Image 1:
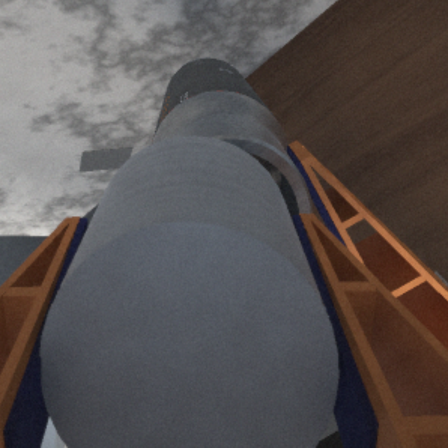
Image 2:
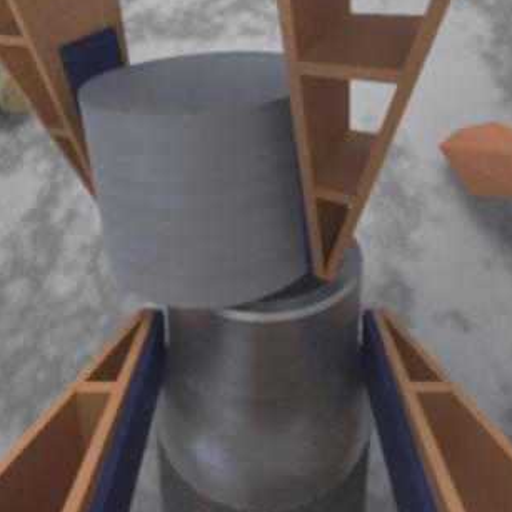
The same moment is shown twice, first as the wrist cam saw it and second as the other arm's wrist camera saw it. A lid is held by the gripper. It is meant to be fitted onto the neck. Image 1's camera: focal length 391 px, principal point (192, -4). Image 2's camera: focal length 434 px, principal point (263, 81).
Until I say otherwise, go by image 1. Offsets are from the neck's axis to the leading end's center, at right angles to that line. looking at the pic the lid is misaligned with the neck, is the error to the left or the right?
to the left

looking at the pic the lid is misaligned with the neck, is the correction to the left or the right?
to the right

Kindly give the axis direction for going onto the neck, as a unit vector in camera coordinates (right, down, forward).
[-0.01, 0.03, 1.00]

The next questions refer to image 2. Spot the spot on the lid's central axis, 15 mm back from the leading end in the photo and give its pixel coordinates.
(213, 154)

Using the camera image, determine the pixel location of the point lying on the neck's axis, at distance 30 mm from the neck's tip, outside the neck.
(263, 84)

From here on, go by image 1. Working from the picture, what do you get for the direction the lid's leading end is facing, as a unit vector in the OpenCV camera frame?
[0.02, -0.04, 1.00]

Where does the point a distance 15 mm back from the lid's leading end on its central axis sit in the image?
(190, 284)

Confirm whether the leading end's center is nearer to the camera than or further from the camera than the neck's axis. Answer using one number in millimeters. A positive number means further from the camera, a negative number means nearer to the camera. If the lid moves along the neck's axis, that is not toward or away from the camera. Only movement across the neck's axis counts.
0.4

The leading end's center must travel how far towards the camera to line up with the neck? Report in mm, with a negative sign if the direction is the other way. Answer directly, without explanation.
0.4

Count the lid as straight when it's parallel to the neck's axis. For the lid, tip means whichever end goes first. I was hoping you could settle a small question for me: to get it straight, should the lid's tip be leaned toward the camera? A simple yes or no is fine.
No

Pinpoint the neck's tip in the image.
(231, 219)

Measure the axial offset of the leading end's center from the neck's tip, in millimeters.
1.6

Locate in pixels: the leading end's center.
(192, 229)

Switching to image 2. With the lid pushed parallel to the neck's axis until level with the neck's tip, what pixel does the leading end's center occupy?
(220, 235)

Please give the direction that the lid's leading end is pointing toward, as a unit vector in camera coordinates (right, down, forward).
[0.06, 0.96, 0.26]

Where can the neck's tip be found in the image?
(263, 244)

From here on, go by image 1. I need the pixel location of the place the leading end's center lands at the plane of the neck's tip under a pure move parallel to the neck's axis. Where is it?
(192, 225)

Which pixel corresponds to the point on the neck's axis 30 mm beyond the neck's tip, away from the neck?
(255, 335)

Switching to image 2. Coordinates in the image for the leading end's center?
(220, 227)

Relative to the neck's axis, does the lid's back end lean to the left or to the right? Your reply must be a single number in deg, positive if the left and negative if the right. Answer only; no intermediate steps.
4

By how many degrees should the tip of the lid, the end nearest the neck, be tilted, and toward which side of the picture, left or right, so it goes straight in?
4° to the left
